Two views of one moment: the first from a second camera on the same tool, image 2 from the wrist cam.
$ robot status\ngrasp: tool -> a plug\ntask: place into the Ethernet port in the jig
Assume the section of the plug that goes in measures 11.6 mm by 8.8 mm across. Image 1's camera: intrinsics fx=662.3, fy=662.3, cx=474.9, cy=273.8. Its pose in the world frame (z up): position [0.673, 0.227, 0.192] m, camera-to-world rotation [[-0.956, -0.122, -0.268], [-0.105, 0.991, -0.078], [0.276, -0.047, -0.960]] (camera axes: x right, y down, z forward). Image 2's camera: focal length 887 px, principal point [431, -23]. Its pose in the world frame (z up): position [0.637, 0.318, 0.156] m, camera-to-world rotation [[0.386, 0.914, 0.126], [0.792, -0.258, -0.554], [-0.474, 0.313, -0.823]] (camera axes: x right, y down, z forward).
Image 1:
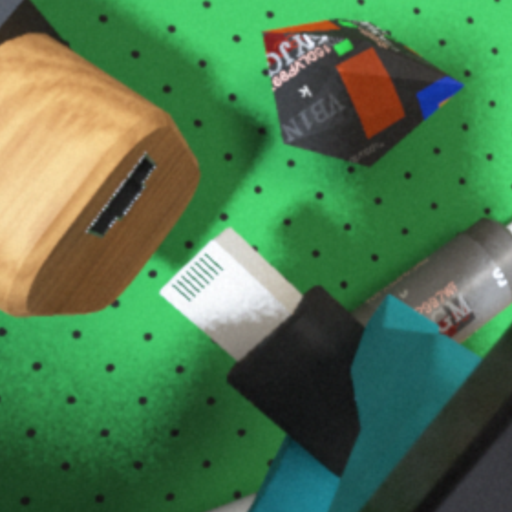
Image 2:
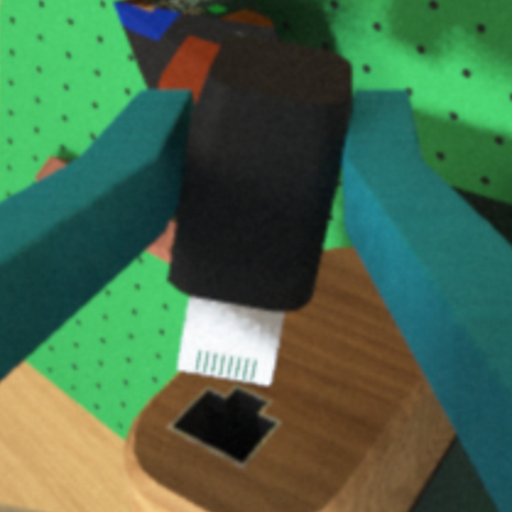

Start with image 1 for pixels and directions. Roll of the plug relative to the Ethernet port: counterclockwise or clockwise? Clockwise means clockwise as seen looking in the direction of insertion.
Counterclockwise

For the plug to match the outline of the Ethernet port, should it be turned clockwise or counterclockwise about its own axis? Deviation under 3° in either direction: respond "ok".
Clockwise

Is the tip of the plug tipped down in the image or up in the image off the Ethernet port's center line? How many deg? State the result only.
Up, 11°

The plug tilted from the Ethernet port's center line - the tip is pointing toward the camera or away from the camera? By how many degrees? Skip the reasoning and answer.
Toward, 6°

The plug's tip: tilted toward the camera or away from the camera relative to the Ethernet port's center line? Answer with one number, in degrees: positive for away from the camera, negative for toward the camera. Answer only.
-6

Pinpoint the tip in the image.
[194, 258]

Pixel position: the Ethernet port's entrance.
[123, 196]

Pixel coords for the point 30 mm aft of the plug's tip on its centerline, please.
[343, 394]

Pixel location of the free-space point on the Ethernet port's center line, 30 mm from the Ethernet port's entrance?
[308, 310]

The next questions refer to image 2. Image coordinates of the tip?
[229, 358]

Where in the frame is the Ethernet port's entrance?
[224, 424]

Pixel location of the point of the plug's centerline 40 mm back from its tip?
[279, 91]

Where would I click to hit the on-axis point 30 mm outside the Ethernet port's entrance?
[204, 241]

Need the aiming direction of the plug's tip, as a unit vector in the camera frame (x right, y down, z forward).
[-0.22, 0.91, 0.35]

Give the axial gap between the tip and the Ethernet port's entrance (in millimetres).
13 mm

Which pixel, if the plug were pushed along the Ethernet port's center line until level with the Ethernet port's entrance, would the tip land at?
[236, 431]

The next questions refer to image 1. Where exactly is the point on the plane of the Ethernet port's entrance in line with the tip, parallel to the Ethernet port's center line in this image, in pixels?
[113, 209]

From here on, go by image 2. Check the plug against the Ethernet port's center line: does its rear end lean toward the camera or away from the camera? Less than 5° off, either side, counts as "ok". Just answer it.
ok

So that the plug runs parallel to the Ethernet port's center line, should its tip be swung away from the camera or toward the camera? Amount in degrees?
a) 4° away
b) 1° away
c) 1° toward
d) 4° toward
d
